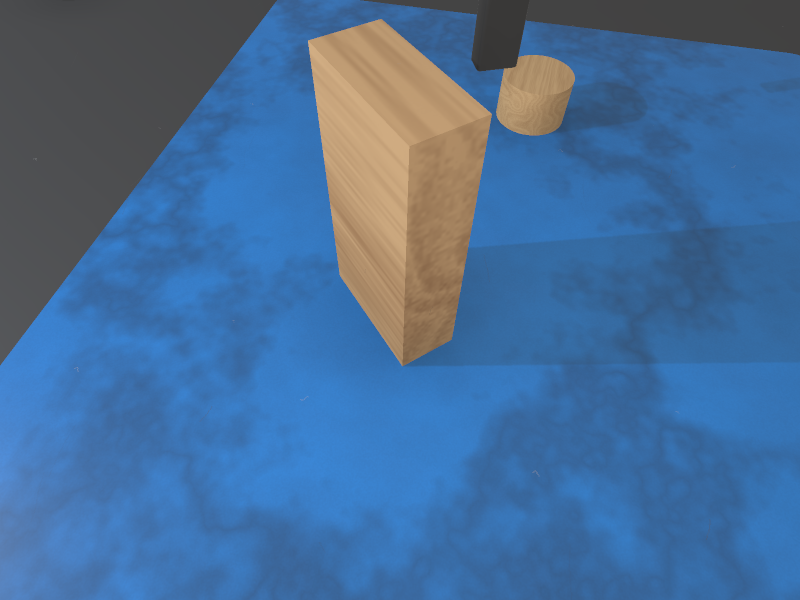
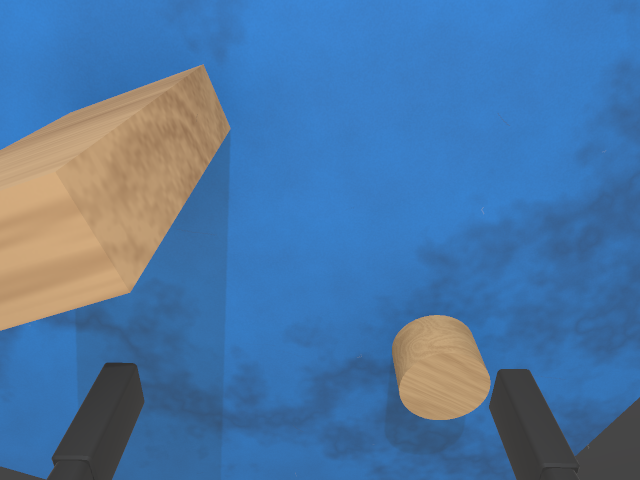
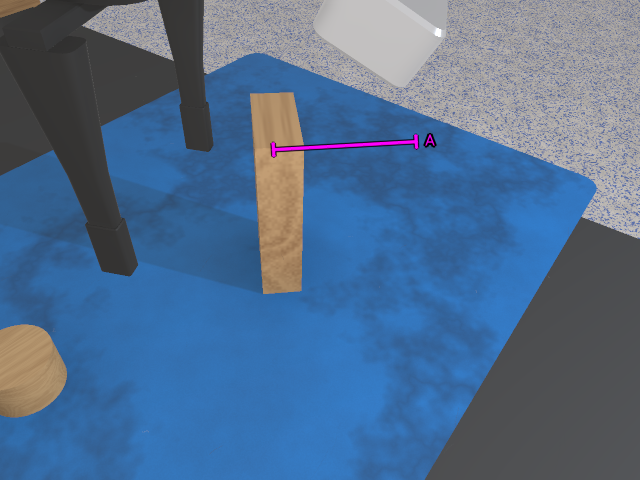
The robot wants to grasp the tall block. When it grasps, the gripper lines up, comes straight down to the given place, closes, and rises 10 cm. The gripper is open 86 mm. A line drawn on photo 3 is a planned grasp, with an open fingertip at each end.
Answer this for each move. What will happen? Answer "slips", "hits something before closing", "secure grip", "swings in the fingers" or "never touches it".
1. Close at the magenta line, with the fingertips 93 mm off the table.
hits something before closing
